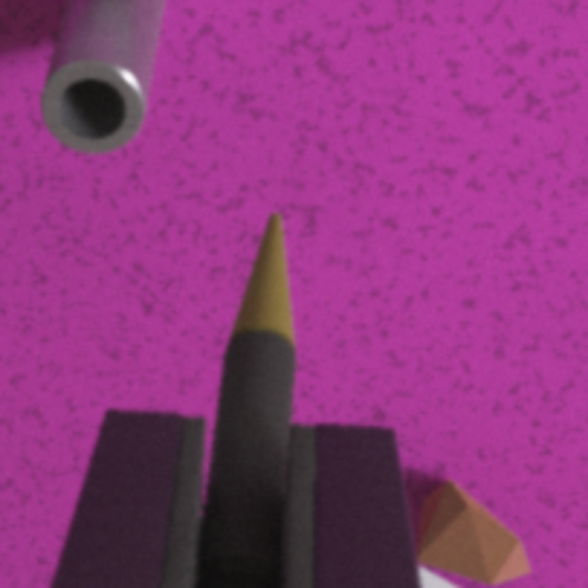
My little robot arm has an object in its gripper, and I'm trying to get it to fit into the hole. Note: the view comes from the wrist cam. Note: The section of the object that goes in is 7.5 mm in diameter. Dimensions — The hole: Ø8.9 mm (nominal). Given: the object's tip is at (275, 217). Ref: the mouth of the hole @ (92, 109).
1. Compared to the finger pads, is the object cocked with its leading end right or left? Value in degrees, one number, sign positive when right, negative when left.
1

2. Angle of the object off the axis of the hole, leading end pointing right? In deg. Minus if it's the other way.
1
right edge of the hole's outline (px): (126, 113)
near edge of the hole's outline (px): (95, 78)
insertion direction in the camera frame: [0.15, -0.63, 0.76]

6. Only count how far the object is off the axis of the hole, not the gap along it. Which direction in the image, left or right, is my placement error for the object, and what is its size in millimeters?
Right, 24 mm
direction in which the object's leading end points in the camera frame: [0.17, -0.64, 0.75]
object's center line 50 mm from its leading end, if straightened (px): (258, 488)
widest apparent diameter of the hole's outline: 69 px
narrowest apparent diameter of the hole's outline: 61 px

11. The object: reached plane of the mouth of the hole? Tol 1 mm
no
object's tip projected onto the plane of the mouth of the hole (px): (280, 127)
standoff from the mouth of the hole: 0.022 m
